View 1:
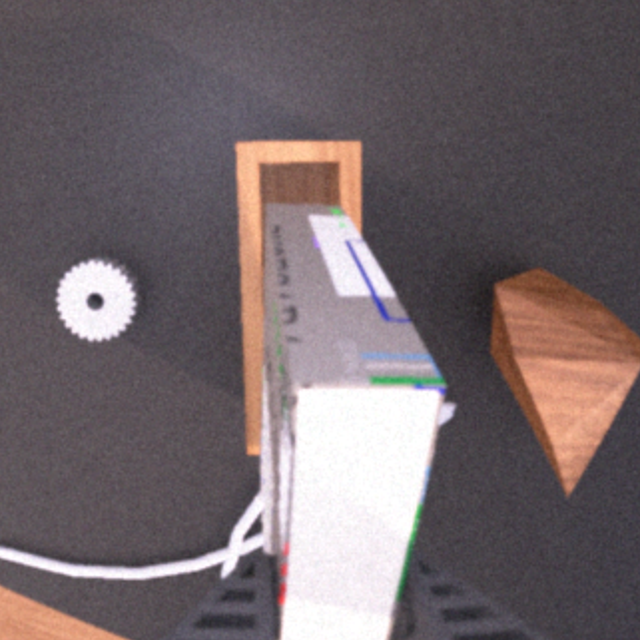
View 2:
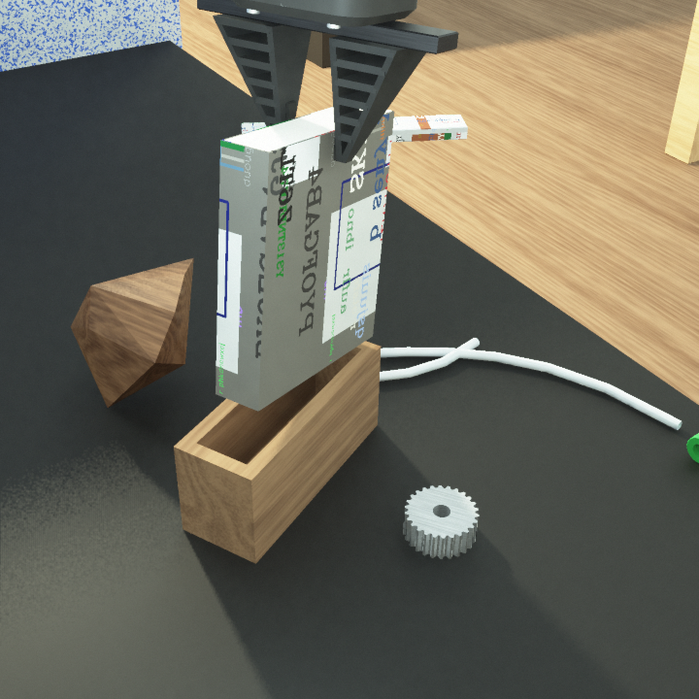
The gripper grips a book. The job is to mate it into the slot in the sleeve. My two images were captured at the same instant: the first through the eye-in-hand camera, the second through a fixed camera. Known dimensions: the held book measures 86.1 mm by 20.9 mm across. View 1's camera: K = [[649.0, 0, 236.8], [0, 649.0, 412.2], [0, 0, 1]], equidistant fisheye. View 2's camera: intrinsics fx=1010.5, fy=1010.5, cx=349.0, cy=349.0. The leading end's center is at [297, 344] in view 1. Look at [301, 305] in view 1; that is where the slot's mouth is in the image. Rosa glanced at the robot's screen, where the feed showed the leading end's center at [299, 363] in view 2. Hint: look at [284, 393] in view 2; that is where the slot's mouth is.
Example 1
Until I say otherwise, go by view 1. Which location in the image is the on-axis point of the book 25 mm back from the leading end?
[304, 384]
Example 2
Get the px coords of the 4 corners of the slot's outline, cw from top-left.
[258, 162], [340, 161], [337, 436], [265, 437]
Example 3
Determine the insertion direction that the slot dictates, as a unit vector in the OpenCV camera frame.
[0.04, -0.38, 0.92]
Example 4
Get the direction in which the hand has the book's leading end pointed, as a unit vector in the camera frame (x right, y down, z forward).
[0.00, -0.53, 0.85]
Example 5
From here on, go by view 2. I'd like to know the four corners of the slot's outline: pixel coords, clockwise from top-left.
[196, 443], [315, 332], [361, 349], [247, 464]
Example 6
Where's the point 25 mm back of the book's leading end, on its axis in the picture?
[302, 309]
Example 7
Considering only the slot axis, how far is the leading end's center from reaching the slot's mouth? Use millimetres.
10.5 mm
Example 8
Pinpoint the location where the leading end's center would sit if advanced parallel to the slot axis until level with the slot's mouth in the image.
[299, 382]
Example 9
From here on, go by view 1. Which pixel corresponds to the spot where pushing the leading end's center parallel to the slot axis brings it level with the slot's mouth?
[296, 334]
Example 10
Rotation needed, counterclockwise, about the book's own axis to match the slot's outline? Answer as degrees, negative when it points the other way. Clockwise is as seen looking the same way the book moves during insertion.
2
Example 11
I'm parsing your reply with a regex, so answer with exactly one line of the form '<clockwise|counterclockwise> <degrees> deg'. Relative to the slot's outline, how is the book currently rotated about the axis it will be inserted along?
clockwise 2 deg
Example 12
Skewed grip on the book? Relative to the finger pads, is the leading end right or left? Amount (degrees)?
0°
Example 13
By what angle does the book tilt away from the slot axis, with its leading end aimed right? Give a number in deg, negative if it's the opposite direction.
-2
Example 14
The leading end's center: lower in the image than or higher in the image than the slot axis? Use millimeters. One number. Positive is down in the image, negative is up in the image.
9.5
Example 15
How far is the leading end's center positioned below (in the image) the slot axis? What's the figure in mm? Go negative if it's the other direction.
9.5
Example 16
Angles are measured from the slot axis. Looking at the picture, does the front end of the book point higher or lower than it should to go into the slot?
higher
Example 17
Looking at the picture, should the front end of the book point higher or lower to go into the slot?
lower
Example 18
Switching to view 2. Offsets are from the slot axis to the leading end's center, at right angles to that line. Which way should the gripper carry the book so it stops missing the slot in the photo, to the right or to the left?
It should carry it to the left.
